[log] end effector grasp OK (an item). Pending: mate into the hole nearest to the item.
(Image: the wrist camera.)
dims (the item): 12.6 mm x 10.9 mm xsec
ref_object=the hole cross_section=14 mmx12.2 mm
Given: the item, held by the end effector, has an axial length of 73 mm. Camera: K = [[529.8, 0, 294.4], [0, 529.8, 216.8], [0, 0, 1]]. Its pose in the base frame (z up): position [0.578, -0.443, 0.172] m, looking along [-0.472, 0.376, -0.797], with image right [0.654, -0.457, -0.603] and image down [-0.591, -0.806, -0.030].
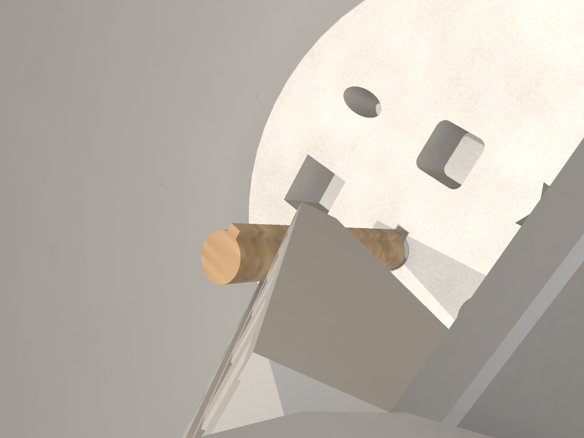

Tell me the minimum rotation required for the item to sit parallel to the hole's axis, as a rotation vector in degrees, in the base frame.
[0, -1, 0]
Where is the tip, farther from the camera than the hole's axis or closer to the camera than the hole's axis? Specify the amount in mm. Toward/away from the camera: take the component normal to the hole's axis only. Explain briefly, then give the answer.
Tip at (388, 251), hole at (389, 250)
Gap along the axis ≈ 0.2 mm
Pushed straight in, it lands at (389, 251)
Its miss has a component of 0.7 px farther from the camera
Scale that way ≈ 2.94 px/mm
Offset = 0.7 / 2.94 = 0.2 mm
=> Farther, 0.2 mm
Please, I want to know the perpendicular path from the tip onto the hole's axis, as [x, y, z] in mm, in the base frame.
[0.4, 0.2, 0.0]
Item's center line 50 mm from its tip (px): (290, 254)
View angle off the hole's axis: 27°
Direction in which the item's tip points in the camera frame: [0.60, 0.04, 0.80]
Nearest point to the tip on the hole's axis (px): (389, 250)
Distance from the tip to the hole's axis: 0.4 mm
